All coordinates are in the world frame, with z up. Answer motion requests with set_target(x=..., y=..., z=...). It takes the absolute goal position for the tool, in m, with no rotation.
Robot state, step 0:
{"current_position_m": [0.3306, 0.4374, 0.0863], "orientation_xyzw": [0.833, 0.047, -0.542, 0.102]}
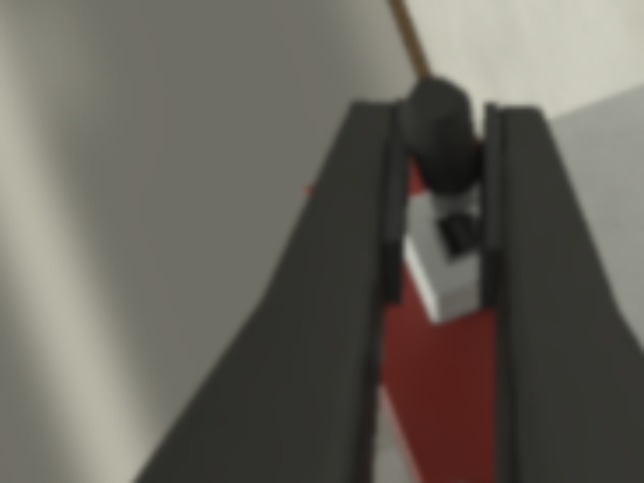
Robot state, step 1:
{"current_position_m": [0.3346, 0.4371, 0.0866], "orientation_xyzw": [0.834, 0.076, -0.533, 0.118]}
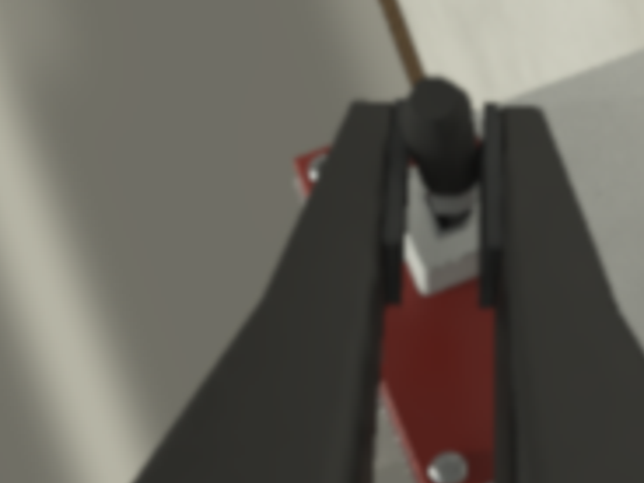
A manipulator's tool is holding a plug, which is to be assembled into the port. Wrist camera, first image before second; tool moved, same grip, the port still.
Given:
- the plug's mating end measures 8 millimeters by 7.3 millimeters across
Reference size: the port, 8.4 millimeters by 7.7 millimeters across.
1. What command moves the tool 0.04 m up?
set_target(x=0.3346, y=0.4371, z=0.1266)
